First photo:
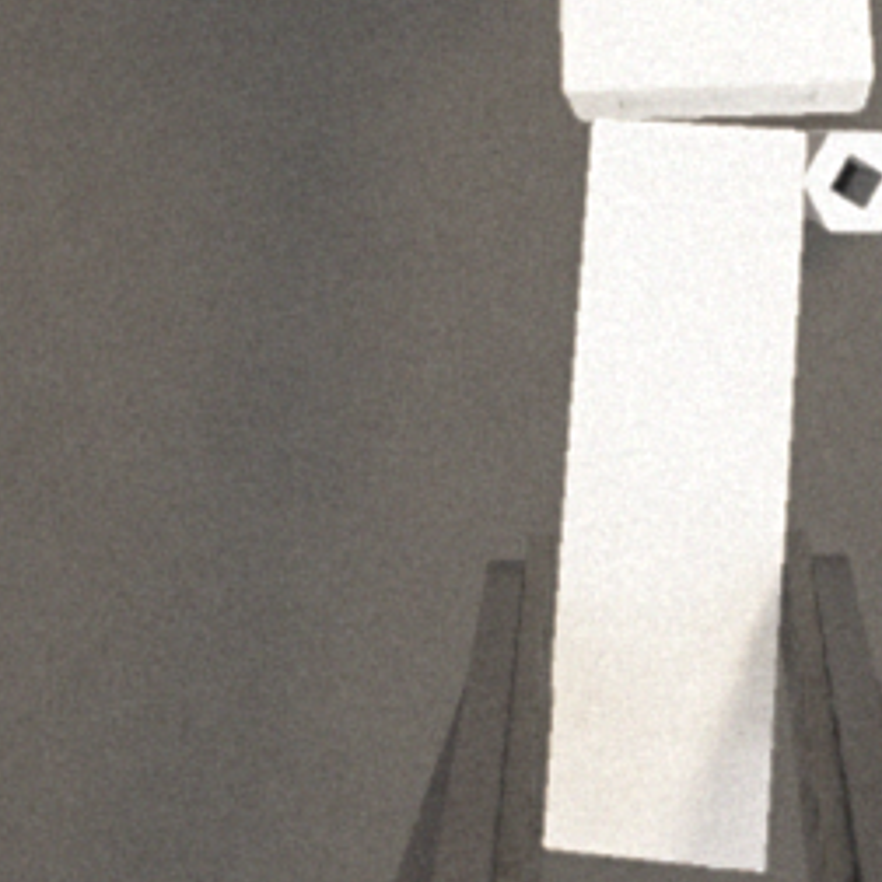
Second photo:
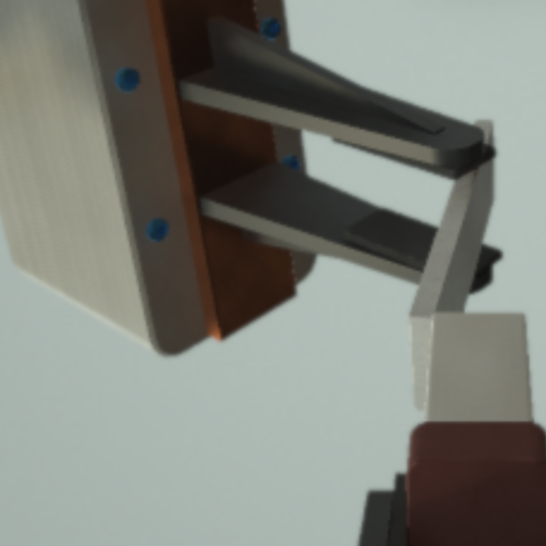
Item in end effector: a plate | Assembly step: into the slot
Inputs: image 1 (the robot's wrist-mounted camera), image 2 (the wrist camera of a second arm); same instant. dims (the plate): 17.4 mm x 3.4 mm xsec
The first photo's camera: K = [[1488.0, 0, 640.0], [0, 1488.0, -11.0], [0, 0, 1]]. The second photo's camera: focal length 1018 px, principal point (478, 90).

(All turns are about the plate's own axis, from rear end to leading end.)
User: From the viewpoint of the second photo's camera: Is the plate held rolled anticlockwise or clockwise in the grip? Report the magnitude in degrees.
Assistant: clockwise, 4°
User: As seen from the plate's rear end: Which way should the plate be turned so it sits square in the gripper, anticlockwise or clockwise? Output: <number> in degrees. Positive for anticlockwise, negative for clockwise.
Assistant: -4
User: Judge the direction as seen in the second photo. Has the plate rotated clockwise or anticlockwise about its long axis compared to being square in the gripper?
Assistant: clockwise
